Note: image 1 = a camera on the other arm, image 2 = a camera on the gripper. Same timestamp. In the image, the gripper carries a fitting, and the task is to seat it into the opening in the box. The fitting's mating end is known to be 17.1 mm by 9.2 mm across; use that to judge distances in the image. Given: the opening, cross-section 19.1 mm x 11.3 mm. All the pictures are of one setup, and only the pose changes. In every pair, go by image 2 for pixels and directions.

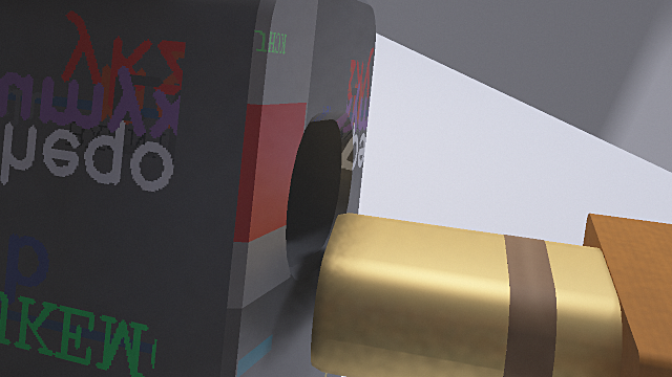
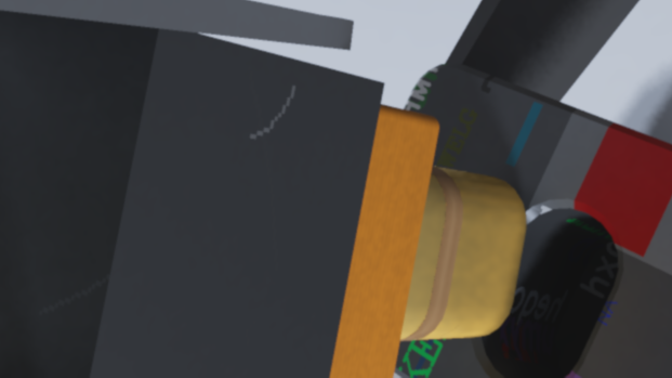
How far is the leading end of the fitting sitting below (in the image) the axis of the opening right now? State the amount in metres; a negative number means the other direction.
-0.0021
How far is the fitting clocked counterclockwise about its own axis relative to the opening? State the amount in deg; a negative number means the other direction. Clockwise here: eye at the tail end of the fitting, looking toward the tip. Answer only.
12

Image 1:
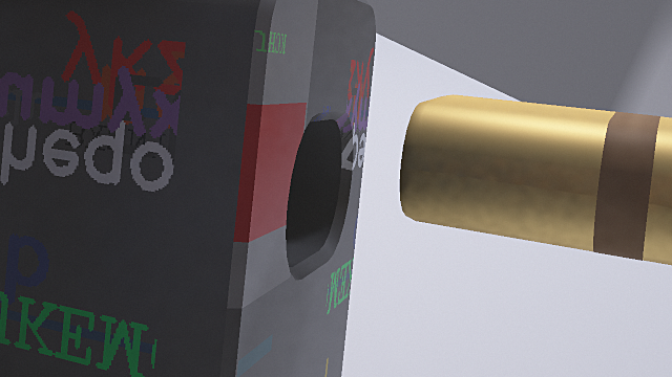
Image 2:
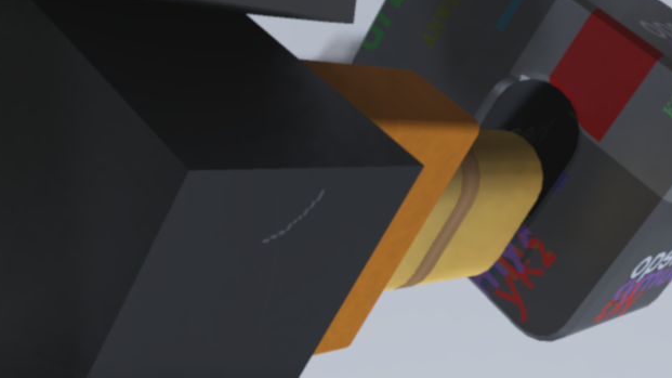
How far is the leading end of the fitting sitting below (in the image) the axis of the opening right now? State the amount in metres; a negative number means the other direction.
0.0047
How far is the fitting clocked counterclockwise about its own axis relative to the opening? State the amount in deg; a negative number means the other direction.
4

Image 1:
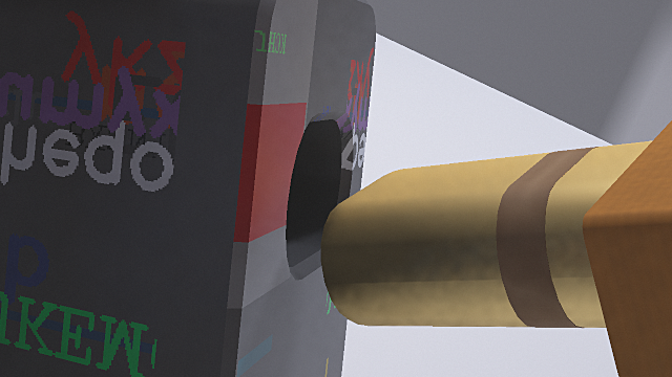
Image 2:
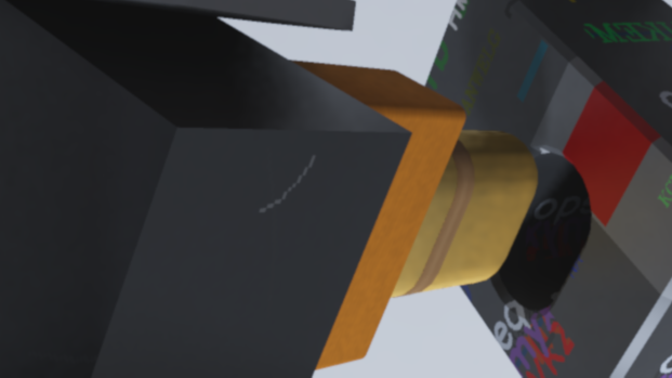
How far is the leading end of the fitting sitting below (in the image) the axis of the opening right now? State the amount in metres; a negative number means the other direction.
-0.0034
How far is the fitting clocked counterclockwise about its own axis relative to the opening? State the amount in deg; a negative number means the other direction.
12

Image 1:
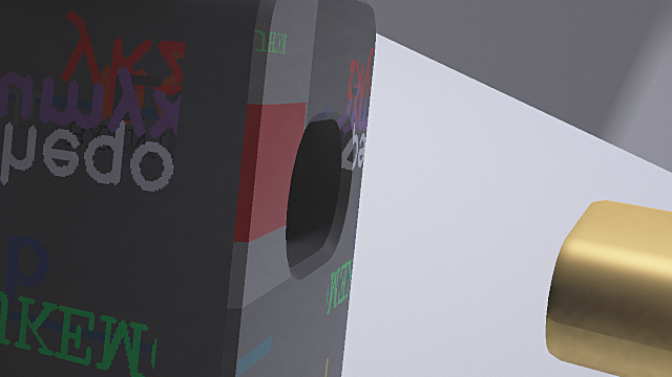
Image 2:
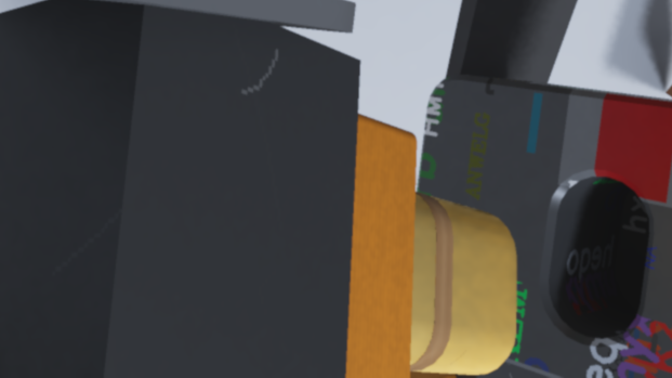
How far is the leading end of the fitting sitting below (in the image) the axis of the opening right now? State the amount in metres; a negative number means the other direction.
0.0014
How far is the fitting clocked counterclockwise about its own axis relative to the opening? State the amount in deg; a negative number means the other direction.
14

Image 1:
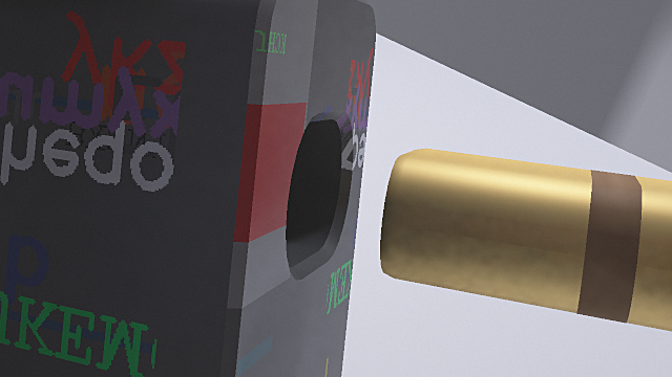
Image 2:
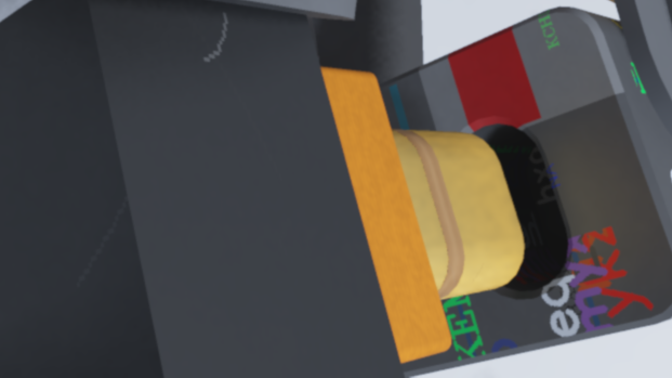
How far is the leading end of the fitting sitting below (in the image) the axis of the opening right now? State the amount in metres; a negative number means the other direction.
0.0001
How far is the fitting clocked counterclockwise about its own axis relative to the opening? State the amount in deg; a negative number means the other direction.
0
